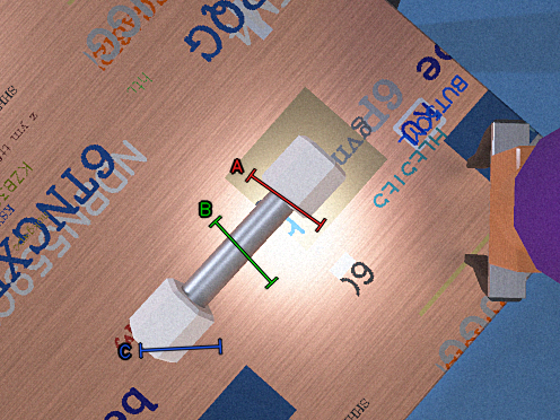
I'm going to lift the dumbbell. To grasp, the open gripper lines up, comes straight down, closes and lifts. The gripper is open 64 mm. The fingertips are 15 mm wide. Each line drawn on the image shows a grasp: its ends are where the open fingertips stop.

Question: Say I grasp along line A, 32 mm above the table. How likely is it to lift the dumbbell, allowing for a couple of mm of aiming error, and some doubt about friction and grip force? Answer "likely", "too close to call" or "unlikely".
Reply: unlikely
